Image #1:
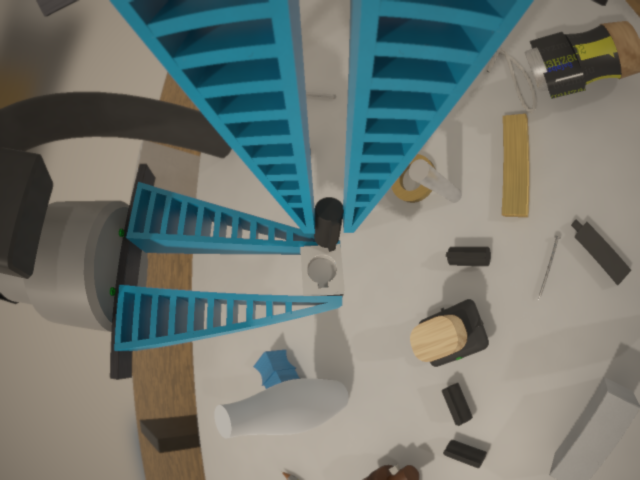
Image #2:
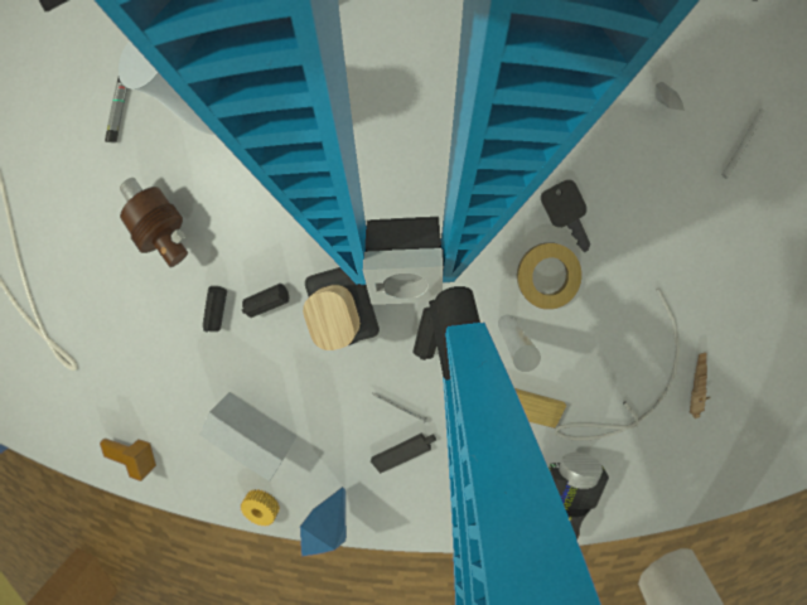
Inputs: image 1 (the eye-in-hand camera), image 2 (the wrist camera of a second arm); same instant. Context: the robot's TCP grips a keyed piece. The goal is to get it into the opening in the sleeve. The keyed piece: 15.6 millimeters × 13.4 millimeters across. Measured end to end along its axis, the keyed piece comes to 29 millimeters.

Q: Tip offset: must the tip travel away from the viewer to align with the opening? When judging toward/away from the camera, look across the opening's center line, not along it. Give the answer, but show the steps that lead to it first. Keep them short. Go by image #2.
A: Image #2: tip at (454, 295), opening at (404, 286)
Image #1: tip at (326, 236), opening at (322, 269)
Let g be the gap along the axis, d the offset away from image #2's camera, and s the offset to the right in image #2
s ≈ 16.7 mm
In image #2 it looks 3.1 mm out along the axis: 0.83 g + 0.56 d - 0.04 s = 3.1
In image #1 it looks 3.1 mm across the axis (right is positive): 1.0 d - 0.04 s = 3.1
Solving: g = 2.0 mm, d = 3.8 mm
Answer: No
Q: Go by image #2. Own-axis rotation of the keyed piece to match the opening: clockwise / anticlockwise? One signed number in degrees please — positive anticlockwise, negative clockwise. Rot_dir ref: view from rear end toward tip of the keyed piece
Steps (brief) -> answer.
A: Across its tip, its midline runs from (433, 301) to (474, 289)
Matched to the opening, that would run from (433, 298) to (474, 292)
So it's rolled about 14° anticlockwise
Answer: -14
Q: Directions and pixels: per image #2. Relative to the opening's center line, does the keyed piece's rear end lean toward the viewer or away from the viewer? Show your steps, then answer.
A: Tip at (454, 295)
10 mm back along its center line: (459, 321)
If it were straight, that would be at (456, 320)
The difference has a component of 0.7 px away from the viewer
At about 1.46 px/mm, that's 0.7 / 1.46 = 0.5 mm
Its rear end leans asin(0.5 / 10) = 3° that way, so its tip points toward the viewer
Answer: Away
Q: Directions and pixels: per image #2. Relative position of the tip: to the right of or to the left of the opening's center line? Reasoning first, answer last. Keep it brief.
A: Tip at (454, 295), opening at (404, 286)
Gap along the axis ≈ 1.9 mm
Pushed straight in, it lands at (453, 290)
Its miss has a component of 48.6 px to the right
Scale that way ≈ 2.92 px/mm
Offset = 48.6 / 2.92 = 16.6 mm
Answer: Right
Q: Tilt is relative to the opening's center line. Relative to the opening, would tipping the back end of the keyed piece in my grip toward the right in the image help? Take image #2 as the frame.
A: No
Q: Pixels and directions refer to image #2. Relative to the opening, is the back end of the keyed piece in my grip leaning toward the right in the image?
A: Yes
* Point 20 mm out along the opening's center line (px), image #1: (321, 259)
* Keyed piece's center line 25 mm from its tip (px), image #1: (329, 212)
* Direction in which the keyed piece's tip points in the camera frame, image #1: [-0.03, 0.45, 0.89]
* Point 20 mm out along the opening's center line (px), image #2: (405, 339)
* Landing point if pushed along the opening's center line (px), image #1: (326, 238)
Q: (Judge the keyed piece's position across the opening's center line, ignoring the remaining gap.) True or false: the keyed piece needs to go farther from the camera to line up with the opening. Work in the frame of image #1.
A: False
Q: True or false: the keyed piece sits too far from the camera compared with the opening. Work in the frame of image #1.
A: True
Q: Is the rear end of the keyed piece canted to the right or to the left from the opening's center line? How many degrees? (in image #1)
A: Right, 2 deg
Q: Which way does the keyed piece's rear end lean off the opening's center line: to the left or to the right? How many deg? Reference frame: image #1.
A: Right, 2 deg
